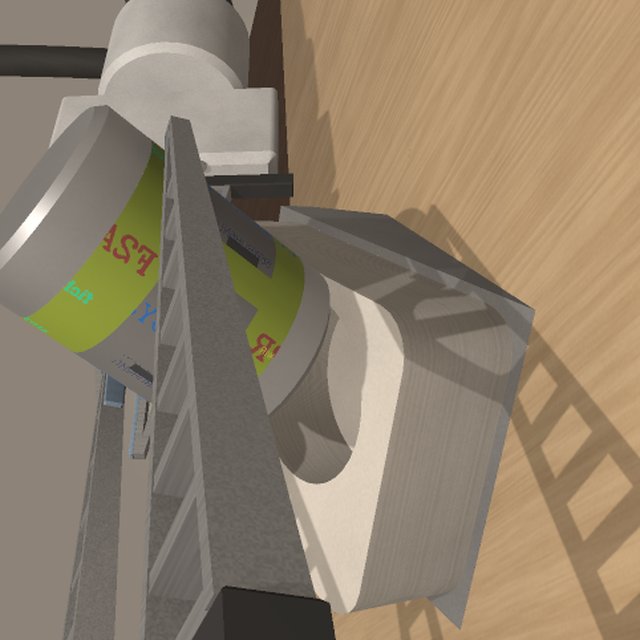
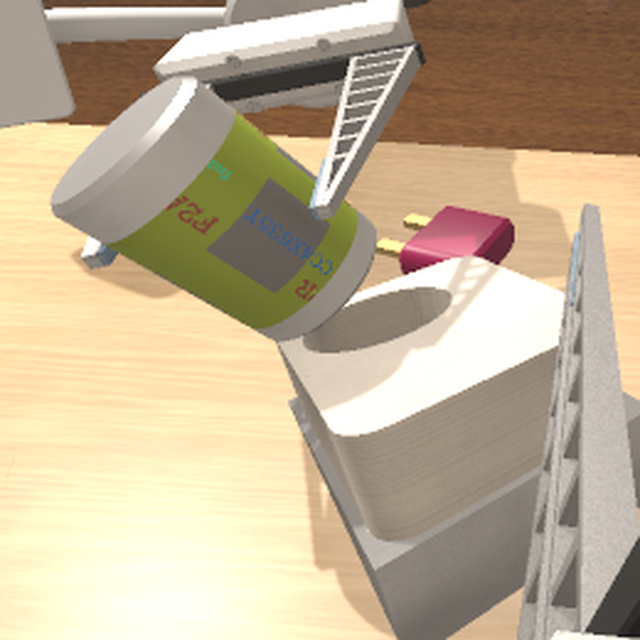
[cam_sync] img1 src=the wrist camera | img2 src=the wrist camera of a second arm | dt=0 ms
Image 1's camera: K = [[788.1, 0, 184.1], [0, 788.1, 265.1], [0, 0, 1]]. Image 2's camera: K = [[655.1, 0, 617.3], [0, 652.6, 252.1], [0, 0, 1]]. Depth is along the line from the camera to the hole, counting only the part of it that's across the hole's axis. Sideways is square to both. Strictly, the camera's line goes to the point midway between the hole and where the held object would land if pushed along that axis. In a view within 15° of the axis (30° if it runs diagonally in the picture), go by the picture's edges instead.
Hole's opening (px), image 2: [379, 316]

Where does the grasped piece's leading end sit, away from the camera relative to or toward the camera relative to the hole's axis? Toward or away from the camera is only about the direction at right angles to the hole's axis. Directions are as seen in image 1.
Toward

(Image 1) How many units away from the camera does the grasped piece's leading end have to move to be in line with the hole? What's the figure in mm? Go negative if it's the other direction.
9.1
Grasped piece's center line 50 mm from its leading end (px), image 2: [168, 172]
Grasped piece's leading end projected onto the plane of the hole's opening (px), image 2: [340, 325]
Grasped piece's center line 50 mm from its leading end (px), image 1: [84, 226]
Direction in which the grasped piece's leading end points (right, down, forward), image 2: [0.48, 0.57, 0.67]
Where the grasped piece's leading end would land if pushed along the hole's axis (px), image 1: [322, 353]
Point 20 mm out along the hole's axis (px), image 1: [230, 391]
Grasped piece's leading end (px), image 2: [324, 279]

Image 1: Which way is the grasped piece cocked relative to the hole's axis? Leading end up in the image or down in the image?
Down

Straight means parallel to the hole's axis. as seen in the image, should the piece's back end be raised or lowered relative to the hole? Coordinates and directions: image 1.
it should be lowered.
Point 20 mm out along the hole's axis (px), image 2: [359, 257]
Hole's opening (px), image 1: [304, 386]
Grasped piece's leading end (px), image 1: [263, 355]
